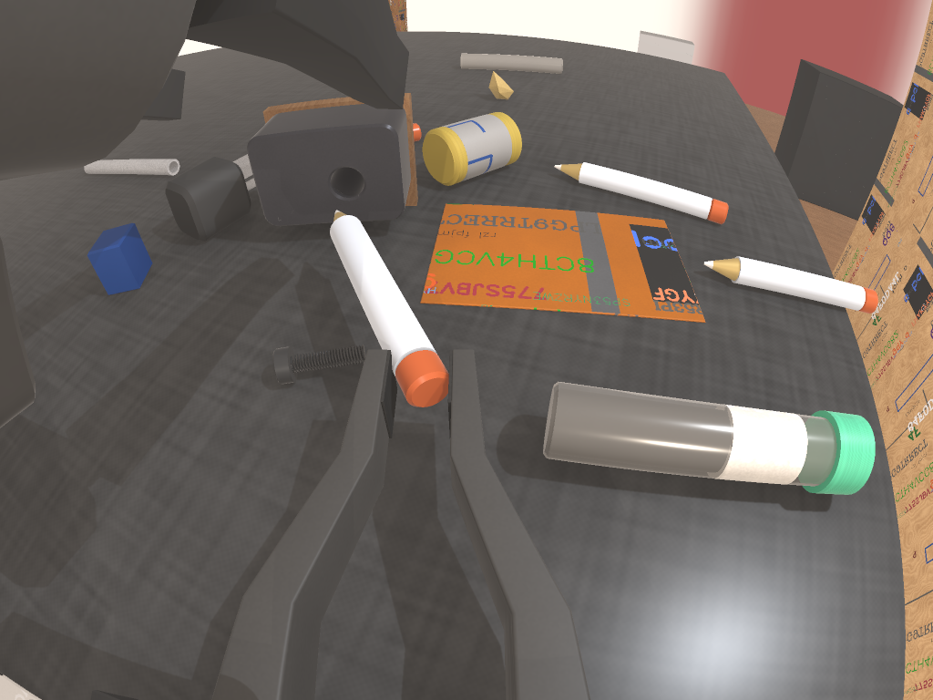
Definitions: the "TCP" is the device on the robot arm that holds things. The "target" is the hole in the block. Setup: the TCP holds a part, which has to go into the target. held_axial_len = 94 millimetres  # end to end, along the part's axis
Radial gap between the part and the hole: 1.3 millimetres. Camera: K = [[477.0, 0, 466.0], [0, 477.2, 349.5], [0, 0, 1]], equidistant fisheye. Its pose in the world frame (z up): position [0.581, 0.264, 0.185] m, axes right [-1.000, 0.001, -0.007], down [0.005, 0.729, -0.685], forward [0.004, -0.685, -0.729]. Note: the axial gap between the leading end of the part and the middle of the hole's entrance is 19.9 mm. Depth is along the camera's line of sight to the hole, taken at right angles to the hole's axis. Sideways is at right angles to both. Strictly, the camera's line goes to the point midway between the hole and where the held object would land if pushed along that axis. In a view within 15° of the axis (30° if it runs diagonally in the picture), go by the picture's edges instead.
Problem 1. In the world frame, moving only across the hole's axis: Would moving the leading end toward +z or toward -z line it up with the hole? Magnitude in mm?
+z, 2 mm
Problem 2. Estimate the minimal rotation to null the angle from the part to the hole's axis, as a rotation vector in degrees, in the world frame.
[0, 0, -25]
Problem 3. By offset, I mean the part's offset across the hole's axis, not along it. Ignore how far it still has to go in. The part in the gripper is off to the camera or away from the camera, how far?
Away from the camera, 1 mm.
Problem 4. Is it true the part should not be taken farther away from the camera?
Yes
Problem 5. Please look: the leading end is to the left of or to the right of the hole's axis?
right
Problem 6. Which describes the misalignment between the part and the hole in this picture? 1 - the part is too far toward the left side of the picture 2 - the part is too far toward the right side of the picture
2
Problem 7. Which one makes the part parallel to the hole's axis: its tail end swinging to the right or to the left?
left
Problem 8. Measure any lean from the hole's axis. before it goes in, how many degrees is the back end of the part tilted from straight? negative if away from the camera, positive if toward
+13°
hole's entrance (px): (346, 183)
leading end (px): (336, 211)
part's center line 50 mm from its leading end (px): (374, 285)
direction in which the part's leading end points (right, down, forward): [-0.43, -0.65, 0.63]
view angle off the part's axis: 29°
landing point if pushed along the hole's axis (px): (347, 186)
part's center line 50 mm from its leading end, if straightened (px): (301, 299)
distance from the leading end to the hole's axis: 2 mm
